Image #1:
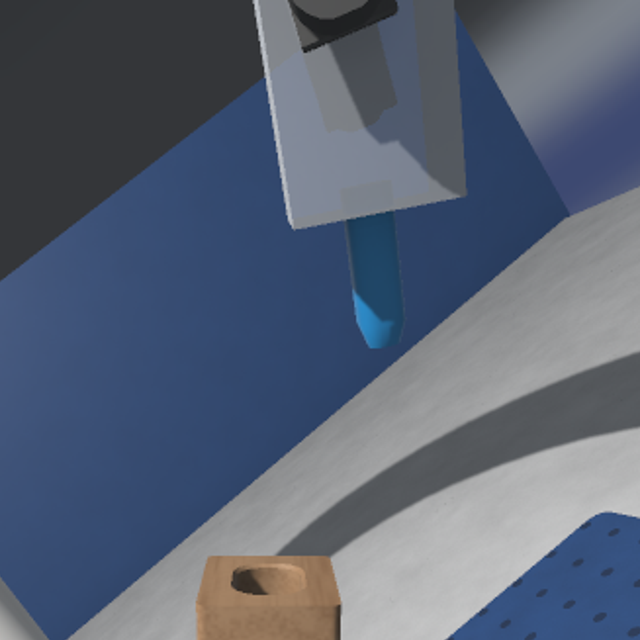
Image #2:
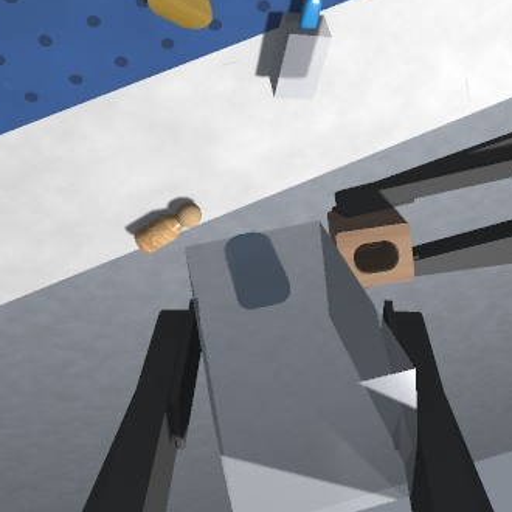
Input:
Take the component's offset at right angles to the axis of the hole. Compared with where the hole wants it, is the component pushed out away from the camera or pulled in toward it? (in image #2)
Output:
Pulled in
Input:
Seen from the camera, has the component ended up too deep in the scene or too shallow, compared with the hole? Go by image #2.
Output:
Too shallow
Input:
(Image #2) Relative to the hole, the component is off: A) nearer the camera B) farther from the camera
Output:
A
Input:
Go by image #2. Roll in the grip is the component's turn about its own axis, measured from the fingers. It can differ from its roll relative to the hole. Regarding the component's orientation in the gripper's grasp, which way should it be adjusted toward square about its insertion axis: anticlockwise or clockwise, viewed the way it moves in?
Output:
Clockwise
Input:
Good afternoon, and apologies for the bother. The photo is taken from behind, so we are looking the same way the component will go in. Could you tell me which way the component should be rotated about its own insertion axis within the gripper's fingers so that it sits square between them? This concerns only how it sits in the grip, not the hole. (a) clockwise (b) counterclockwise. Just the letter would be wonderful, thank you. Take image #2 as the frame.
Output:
a
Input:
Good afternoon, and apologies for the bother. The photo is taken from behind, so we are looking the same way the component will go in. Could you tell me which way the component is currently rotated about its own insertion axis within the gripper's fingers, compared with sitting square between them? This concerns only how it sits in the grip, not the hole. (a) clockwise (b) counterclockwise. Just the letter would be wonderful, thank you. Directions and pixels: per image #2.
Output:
b
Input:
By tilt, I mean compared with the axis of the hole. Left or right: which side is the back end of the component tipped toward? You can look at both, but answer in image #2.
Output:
Right
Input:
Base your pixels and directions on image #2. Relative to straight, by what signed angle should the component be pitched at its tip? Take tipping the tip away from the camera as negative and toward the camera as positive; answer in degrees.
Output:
-12°
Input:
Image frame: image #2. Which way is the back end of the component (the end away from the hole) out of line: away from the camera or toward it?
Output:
Away from the camera
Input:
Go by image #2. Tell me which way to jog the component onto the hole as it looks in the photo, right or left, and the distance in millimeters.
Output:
Right, 28.2 millimeters
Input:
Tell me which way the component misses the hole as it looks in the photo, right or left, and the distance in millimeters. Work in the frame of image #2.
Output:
Left, 28.2 millimeters
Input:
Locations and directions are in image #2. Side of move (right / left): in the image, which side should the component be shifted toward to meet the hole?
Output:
Right
